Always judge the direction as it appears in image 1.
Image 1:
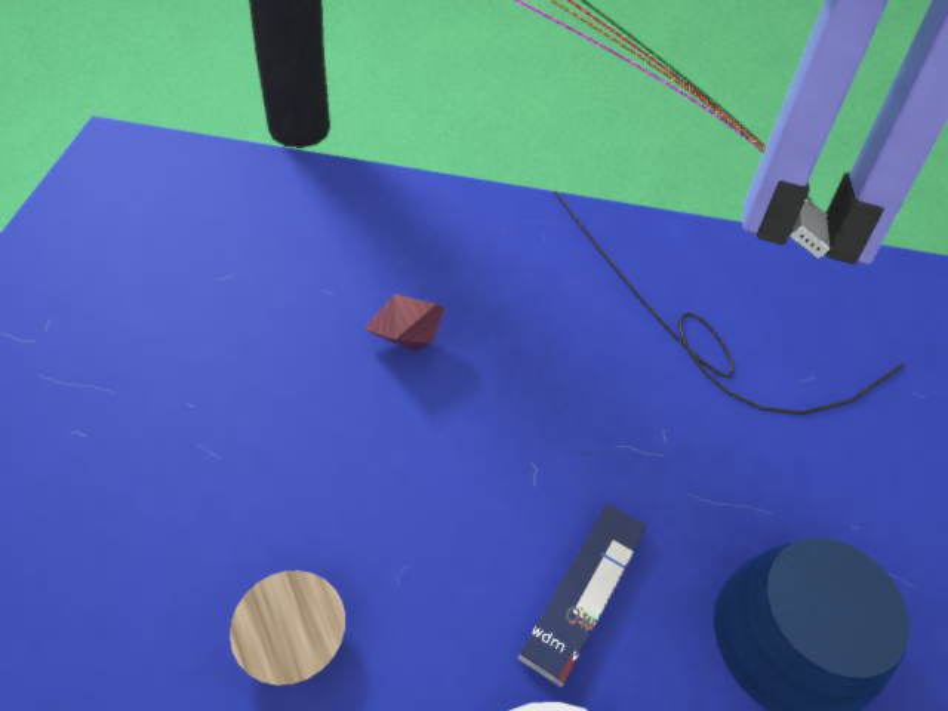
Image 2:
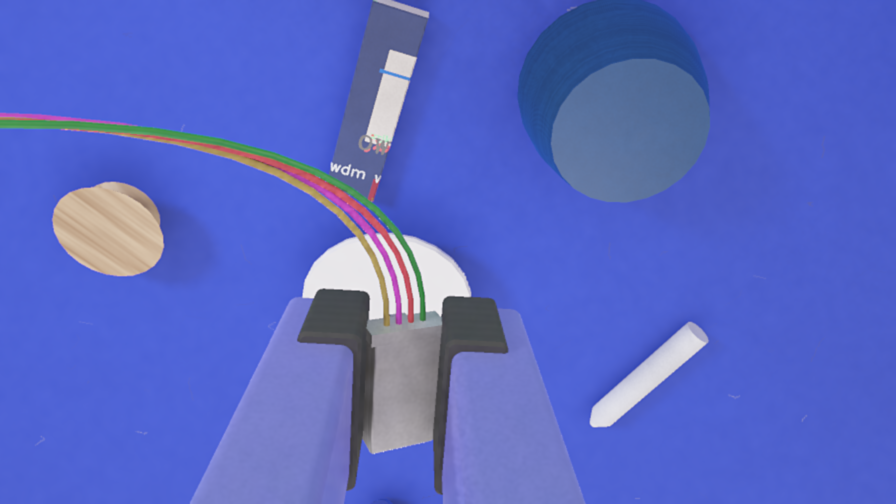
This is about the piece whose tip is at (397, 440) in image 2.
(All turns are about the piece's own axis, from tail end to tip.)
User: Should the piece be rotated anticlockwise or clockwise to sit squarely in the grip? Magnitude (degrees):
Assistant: 24 degrees anticlockwise
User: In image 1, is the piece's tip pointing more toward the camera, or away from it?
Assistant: Toward
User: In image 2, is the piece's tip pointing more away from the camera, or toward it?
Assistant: Away
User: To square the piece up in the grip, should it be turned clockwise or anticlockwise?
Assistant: Anticlockwise
